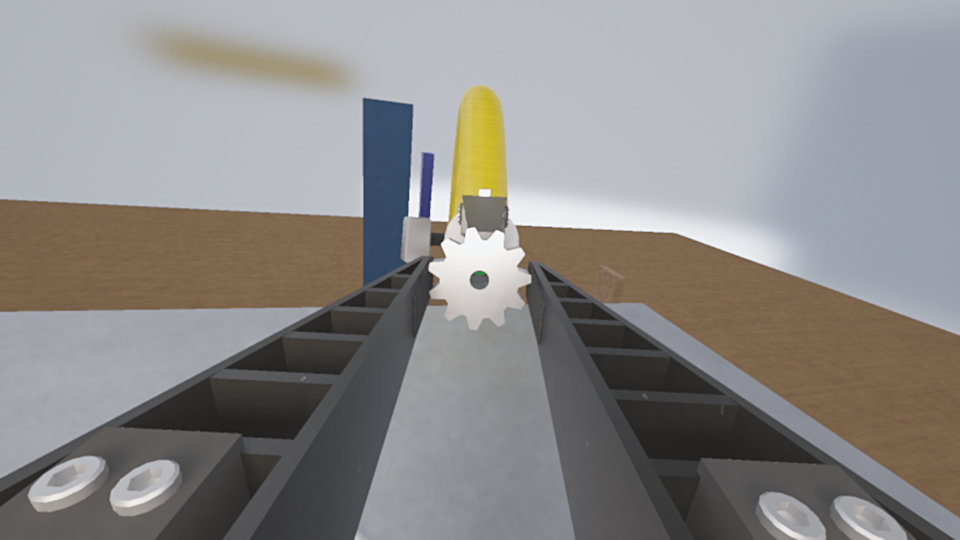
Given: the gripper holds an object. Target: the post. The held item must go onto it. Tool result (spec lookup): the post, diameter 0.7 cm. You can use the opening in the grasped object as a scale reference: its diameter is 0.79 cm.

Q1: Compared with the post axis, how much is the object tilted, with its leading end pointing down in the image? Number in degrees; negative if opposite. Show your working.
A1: Leading end at (479, 274)
10 mm back along its center line: (479, 278)
If it were straight, that would be at (479, 281)
The difference has a component of 3.2 px up in the image
At about 2.41 px/mm, that's 3.2 / 2.41 = 1.3 mm
Its back end leans asin(1.3 / 10) = 7° that way, so its leading end points down in the image
Answer: 7
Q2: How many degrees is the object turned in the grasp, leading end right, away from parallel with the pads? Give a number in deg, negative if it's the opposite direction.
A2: 0
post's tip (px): (479, 267)
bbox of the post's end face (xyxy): [472, 260, 487, 275]
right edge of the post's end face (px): (487, 267)
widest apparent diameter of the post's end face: 15 px
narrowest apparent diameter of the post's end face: 15 px
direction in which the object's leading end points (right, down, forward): [0.01, -0.13, 0.99]
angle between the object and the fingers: 13°
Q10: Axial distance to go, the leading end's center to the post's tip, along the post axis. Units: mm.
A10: Can't tell exactly from nearly end-on: about 9 to 26 mm. A look from the side would settle it.
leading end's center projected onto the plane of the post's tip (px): (479, 267)
